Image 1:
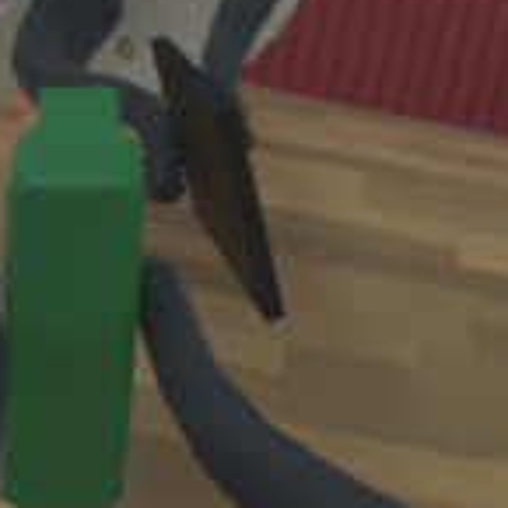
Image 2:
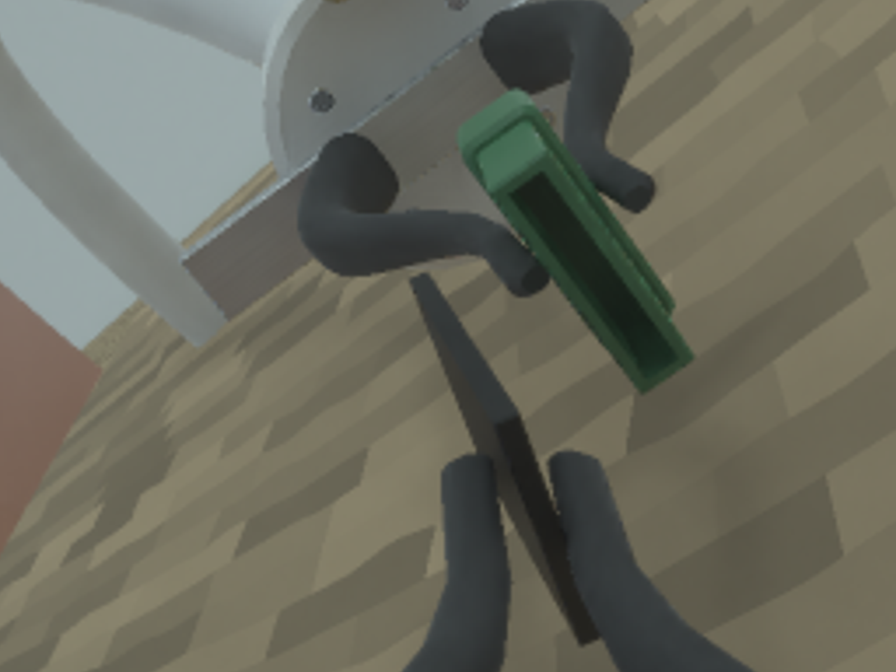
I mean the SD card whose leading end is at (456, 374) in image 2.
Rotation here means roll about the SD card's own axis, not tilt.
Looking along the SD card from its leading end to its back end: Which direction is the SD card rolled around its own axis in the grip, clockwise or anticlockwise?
Clockwise
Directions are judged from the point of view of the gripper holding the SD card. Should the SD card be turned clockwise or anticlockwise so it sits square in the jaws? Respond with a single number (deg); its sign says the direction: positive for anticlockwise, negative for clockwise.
-20
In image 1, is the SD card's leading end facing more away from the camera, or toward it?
Toward
